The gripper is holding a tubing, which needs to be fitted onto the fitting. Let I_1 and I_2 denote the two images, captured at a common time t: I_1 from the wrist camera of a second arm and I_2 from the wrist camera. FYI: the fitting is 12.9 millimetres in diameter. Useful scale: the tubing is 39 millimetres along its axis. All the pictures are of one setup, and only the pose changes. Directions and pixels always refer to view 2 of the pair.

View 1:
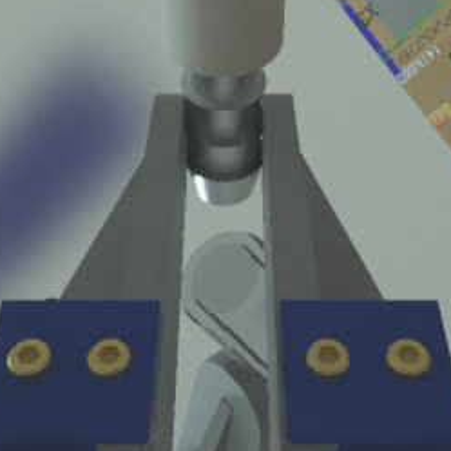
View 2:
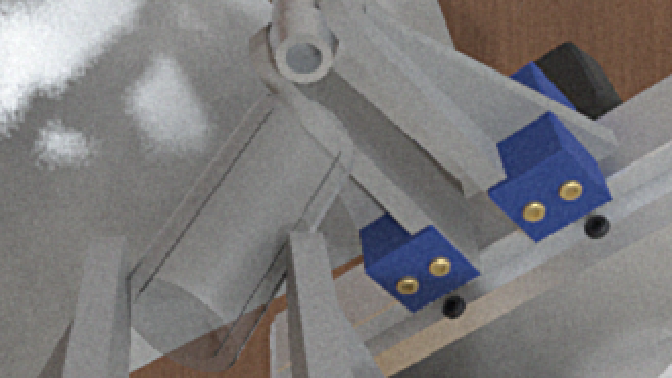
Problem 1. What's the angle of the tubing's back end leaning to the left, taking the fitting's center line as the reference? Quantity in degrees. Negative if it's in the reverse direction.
24

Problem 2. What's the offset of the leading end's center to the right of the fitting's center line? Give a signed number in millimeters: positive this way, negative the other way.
0.0

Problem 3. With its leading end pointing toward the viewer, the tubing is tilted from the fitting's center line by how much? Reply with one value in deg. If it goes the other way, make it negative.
11

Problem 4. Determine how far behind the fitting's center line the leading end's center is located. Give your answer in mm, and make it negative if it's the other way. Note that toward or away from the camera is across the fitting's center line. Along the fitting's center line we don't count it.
-0.1

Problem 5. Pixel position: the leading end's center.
[301, 138]

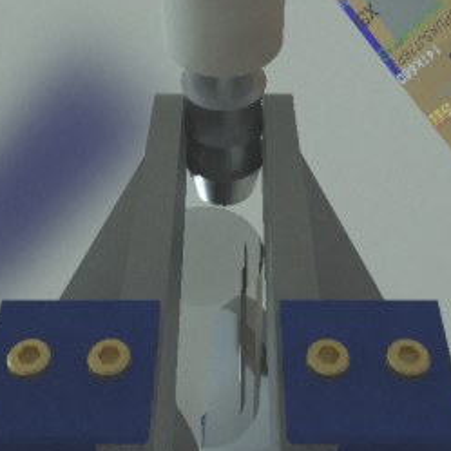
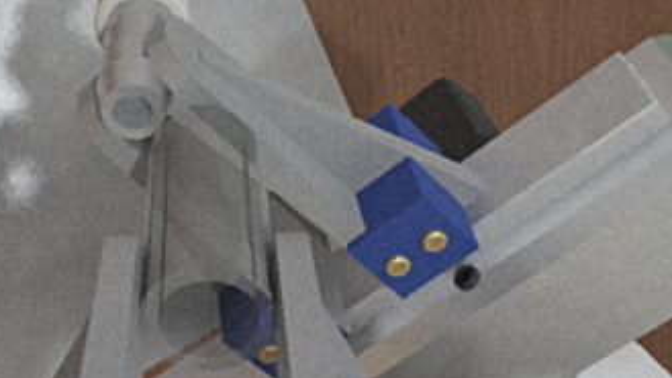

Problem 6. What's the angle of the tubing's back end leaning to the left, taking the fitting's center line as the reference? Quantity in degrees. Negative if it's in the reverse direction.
0

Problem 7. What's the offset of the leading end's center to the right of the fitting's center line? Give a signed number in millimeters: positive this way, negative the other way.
12.1

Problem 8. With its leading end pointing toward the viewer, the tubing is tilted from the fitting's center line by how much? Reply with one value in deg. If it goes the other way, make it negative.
0

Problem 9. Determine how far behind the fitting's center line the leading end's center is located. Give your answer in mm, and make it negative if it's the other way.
7.4

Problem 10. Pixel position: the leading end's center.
[206, 155]

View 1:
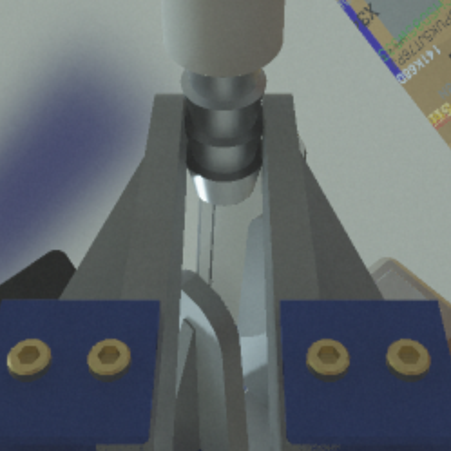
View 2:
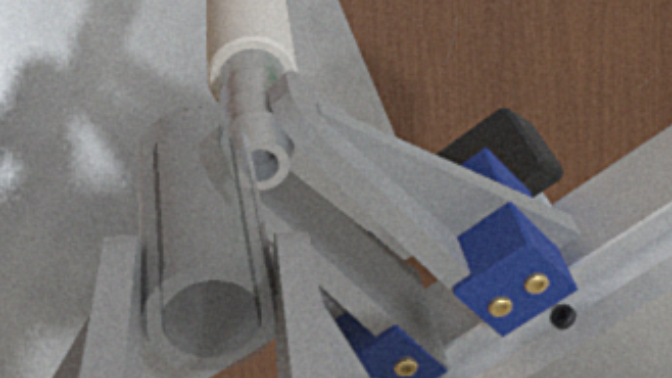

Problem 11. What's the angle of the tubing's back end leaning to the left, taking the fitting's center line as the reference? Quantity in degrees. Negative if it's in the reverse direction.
-4

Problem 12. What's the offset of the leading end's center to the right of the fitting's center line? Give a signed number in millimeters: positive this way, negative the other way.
-10.8

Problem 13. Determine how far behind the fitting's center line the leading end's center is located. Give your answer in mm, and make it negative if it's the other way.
-4.9

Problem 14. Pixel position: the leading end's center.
[193, 155]

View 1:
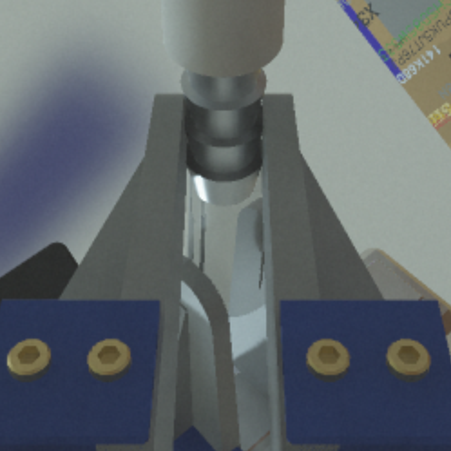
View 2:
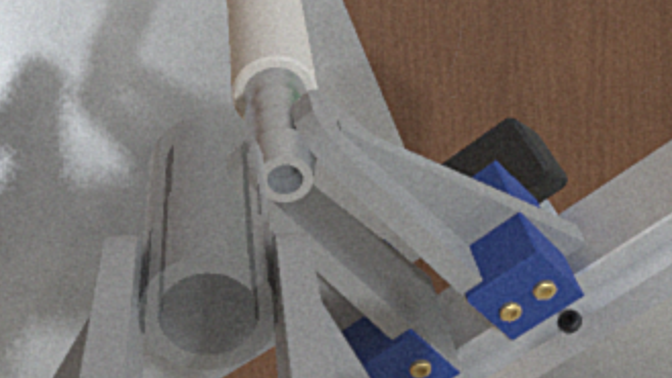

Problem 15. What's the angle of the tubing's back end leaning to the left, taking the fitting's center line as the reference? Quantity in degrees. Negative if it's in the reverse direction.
0

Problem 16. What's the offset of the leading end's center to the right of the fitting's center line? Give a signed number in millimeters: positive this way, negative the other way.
-13.1

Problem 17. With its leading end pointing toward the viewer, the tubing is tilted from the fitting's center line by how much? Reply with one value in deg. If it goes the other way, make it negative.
-4

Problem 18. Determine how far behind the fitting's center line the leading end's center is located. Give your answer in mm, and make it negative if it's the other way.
-12.1

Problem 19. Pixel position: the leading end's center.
[206, 164]

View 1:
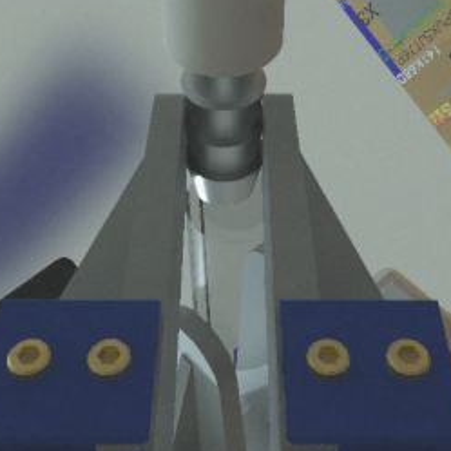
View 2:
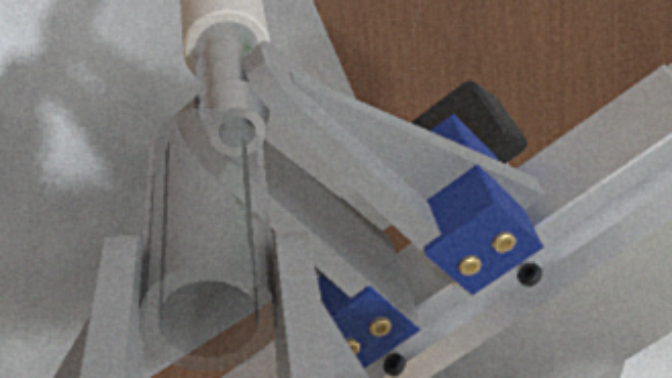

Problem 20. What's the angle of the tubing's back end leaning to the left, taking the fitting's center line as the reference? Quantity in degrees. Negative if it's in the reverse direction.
2

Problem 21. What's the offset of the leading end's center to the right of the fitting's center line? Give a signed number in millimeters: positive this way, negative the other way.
-5.5

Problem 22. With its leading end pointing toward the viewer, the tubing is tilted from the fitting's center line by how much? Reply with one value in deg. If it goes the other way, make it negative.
-1

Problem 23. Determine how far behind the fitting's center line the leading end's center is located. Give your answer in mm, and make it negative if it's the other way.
-3.6

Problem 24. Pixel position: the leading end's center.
[206, 155]
